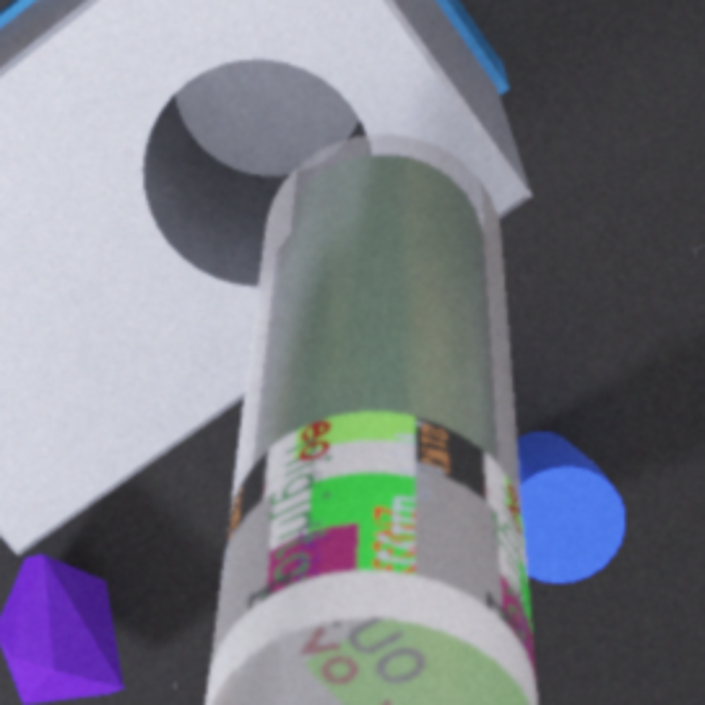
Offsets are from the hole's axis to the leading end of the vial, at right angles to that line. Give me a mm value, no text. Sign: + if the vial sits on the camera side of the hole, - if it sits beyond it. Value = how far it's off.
-3.0

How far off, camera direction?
3.0 mm too far from the camera.

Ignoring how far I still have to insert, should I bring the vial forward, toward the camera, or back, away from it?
I should bring it forward.

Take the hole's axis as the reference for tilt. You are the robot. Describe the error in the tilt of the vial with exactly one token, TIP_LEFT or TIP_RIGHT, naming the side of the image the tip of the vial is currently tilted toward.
TIP_RIGHT

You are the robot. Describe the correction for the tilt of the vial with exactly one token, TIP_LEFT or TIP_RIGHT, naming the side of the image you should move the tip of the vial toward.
TIP_LEFT

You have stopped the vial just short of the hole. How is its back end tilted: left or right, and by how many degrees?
Left, 1.5°

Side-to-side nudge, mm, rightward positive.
-15.6 mm

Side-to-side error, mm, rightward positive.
15.6 mm

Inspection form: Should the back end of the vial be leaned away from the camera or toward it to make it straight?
The back end should be leaned 10.8° toward the camera.

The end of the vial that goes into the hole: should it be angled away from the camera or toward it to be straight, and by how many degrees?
Away from the camera, 10.8°
